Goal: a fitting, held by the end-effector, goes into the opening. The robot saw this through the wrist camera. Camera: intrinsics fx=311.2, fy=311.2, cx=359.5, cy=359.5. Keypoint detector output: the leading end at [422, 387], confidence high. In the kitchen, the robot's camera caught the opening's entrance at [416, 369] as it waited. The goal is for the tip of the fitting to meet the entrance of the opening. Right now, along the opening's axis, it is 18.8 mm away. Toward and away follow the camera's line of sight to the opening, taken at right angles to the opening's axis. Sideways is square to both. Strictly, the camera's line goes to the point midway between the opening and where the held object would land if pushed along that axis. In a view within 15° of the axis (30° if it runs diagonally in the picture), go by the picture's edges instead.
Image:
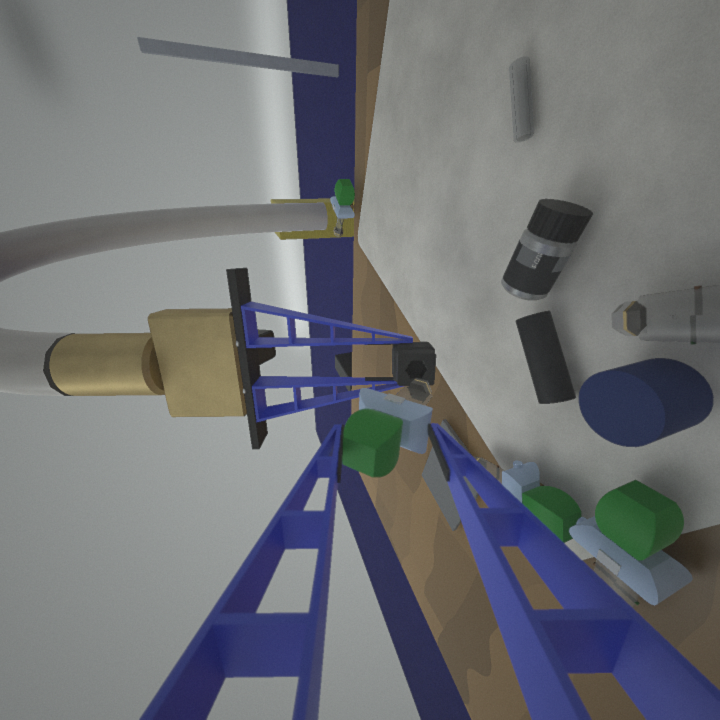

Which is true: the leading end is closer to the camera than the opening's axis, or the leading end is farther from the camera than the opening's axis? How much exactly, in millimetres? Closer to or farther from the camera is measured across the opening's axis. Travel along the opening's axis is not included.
3.6 mm farther
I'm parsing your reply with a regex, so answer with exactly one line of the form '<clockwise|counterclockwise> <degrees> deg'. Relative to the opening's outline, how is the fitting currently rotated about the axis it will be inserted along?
clockwise 4 deg
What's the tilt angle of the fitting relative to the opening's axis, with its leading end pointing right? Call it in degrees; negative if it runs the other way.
27
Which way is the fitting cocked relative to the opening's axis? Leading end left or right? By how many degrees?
27° right
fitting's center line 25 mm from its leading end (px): [406, 404]
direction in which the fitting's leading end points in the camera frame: [0.50, -0.30, 0.81]
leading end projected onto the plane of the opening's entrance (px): [416, 375]
